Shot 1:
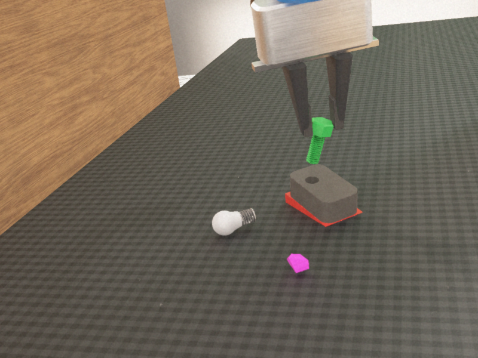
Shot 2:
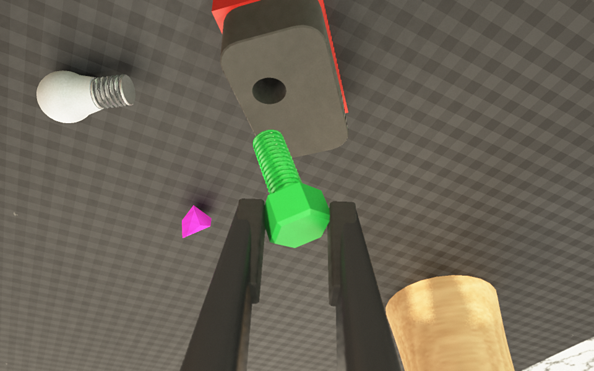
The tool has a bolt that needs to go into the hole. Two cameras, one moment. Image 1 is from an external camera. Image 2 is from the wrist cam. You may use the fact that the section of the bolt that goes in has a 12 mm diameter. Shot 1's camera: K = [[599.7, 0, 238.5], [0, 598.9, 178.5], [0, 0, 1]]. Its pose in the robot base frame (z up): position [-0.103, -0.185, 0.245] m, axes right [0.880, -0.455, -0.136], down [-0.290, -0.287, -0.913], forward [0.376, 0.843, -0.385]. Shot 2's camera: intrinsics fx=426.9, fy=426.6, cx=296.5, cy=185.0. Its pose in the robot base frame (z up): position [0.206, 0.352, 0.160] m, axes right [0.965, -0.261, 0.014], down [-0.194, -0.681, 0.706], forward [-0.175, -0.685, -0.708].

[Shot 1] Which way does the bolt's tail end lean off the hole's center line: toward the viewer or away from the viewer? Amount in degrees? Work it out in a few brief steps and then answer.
If it were straight, the bolt would be seen about 61° from end-on
It's seen about 66° from end-on
Its tail end leans 66 - 61 = 5° away from the viewer, so its tip points toward the viewer
Final answer: away, 5°
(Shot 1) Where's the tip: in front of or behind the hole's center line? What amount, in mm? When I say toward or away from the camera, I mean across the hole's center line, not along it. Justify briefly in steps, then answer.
Shot 1: tip at x=312, y=161, hole at x=312, y=180
Shot 2: tip at x=267, y=140, hole at x=269, y=91
Let g be the gap along the axis, d the offset away from shot 1's camera, and s the offset to the right in shot 1
s ≈ 0.3 mm
In shot 1 it looks 17.2 mm out along the axis: 0.86 g + 0.51 d = 17.2
In shot 2 it looks 17.8 mm out along the axis: 0.65 g - 0.73 d + 0.22 s = 17.8
Solving: g = 22.5 mm, d = -4.2 mm
Final answer: in front, 4.2 mm
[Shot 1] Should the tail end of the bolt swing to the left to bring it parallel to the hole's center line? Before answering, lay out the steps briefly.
Tip at x=312, y=161
30 mm back along its center line: x=320, y=132
If it were straight, that would be at x=312, y=132
The difference has a component of 8.1 px to the right
At about 1.11 px/mm, that's 8.1 / 1.11 = 7.3 mm
Its tail end leans asin(7.3 / 30) = 14° that way, so its tip points to the left
Final answer: yes
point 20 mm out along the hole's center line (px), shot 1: x=311, y=161
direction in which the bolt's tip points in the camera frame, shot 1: [-0.18, 0.87, 0.45]
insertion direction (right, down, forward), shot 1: [0.07, 0.86, 0.50]
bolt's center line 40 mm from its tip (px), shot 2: x=301, y=229
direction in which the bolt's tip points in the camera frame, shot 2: [-0.30, -0.76, 0.57]
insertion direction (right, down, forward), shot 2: [-0.05, -0.80, 0.60]
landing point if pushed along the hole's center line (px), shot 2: x=267, y=99
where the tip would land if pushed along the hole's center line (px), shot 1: x=312, y=182
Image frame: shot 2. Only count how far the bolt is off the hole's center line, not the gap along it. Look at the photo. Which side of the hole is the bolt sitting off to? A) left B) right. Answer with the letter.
A
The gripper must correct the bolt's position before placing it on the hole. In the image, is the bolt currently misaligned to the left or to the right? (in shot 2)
To the left
